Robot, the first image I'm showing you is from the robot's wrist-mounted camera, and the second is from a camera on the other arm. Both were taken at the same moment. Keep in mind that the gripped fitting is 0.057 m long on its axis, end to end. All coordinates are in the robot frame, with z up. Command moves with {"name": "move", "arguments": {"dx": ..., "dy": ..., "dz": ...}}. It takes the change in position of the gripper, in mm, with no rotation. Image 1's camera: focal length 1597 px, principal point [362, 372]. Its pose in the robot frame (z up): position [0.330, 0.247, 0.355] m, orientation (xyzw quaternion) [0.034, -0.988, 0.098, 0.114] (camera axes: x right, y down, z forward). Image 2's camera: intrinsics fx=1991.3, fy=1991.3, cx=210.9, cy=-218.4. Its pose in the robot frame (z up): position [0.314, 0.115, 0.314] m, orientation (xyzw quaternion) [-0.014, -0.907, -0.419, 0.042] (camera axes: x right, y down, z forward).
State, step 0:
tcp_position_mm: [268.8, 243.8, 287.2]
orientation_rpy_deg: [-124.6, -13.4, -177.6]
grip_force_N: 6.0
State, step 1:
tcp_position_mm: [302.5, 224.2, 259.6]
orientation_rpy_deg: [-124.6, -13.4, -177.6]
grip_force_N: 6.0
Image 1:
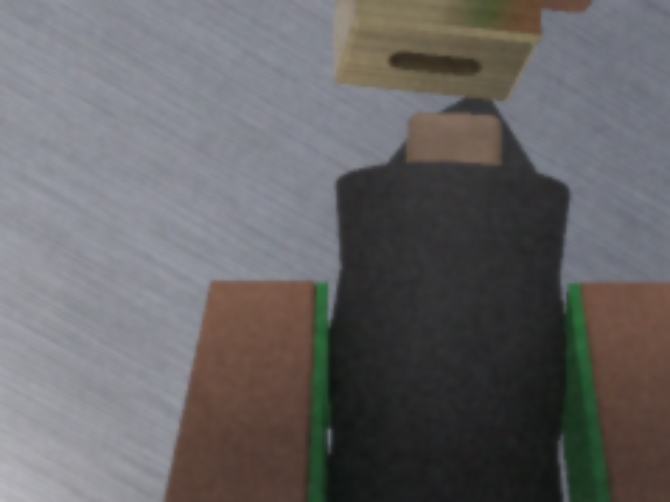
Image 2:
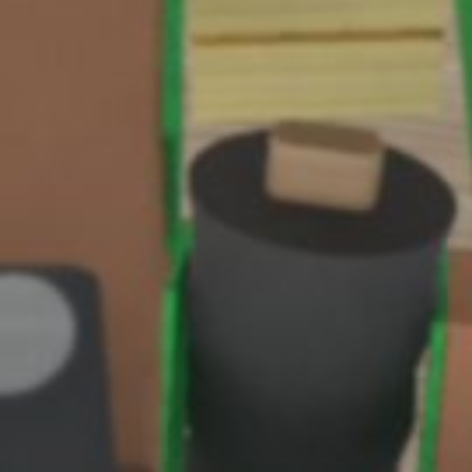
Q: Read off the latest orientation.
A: [-124.6, -13.4, -177.6]
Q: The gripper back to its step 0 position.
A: {"name": "move", "arguments": {"dx": -33.7, "dy": 19.6, "dz": 27.6}}
